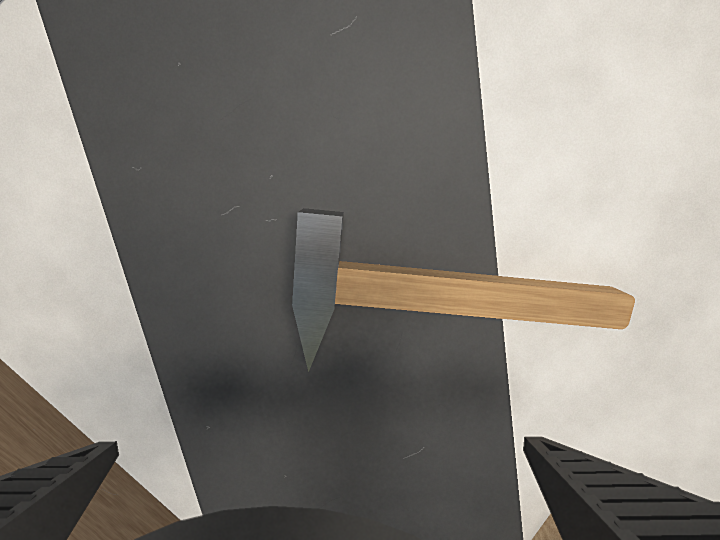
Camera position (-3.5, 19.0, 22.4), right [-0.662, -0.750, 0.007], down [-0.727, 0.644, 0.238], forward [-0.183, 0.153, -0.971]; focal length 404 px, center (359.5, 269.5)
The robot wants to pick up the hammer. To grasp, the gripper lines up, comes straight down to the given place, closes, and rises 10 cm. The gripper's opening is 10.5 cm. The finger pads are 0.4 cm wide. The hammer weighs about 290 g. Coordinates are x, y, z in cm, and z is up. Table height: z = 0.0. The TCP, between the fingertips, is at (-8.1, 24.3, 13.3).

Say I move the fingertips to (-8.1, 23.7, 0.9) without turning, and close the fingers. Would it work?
No

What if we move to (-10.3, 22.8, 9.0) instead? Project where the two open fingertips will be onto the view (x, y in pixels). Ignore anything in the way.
(257, 386) and (544, 383)

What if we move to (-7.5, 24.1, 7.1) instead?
(197, 334) and (457, 332)
